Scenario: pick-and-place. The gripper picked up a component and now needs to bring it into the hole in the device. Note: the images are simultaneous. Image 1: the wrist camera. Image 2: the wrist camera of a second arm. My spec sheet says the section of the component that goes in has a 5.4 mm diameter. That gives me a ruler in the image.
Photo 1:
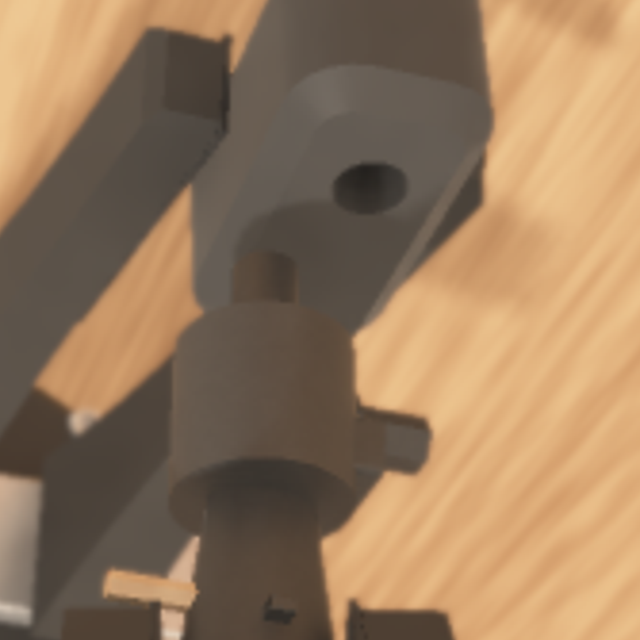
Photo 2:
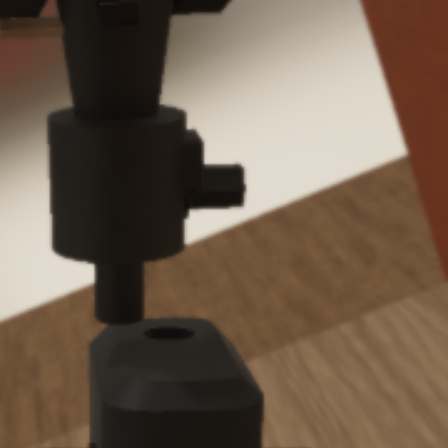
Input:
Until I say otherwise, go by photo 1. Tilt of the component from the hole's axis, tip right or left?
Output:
right
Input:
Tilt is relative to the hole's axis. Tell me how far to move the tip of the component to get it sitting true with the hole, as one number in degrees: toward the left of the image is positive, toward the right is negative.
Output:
3°
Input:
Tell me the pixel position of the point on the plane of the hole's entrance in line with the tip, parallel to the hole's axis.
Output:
(264, 234)
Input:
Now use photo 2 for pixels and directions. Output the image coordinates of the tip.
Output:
(119, 318)
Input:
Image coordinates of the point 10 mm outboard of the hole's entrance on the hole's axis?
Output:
(170, 247)
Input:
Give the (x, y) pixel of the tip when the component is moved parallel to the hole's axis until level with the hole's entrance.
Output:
(119, 350)
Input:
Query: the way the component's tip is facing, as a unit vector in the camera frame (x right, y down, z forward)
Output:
[0.03, 0.90, 0.43]
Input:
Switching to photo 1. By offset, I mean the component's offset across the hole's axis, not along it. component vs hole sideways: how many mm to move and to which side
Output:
9 mm, right
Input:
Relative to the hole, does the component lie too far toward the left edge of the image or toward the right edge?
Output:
It lies too far toward the left edge.
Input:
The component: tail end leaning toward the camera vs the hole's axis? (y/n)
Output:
no
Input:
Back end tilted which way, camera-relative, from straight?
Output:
Away from the camera.
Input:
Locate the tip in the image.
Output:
(265, 269)
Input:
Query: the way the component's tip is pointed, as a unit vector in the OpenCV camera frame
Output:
[0.05, -0.89, 0.45]
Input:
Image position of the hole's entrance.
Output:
(370, 188)
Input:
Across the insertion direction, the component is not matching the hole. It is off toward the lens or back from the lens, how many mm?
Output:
Back from the lens, 5 mm.
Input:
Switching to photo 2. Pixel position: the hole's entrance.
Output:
(168, 333)
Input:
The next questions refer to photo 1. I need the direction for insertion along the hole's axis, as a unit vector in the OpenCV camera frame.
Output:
[0.00, -0.86, 0.51]
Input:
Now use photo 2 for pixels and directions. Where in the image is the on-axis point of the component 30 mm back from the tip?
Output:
(115, 33)
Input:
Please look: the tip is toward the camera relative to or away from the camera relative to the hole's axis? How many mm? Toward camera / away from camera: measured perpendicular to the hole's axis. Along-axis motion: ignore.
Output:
toward, 8 mm
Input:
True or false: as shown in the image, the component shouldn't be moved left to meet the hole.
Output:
True
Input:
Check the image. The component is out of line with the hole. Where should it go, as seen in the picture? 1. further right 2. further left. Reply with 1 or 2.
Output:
1
